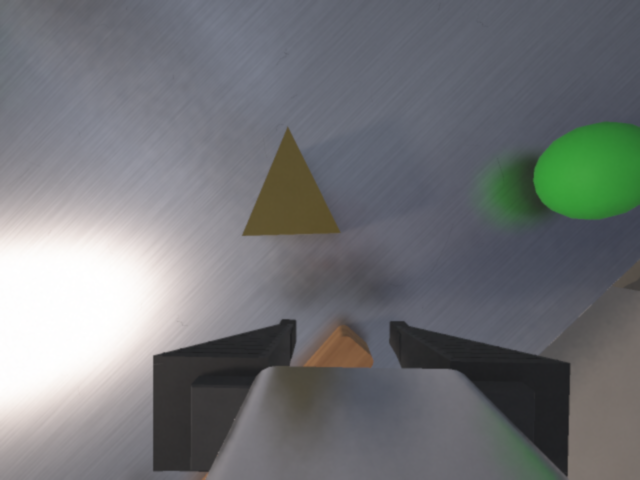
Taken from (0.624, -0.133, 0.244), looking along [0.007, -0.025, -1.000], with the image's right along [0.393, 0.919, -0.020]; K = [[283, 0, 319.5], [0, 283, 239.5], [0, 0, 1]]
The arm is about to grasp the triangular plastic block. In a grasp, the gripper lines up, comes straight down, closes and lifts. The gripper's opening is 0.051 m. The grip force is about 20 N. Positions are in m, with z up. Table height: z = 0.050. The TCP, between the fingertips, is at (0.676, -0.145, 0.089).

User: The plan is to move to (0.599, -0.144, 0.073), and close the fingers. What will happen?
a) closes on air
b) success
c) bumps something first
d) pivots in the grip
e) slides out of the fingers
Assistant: b

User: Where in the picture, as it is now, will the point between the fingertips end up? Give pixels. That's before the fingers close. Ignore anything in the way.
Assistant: (292, 204)

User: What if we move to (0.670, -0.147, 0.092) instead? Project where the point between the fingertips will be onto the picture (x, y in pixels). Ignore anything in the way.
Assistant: (334, 325)

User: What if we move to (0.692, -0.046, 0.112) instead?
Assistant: (554, 297)
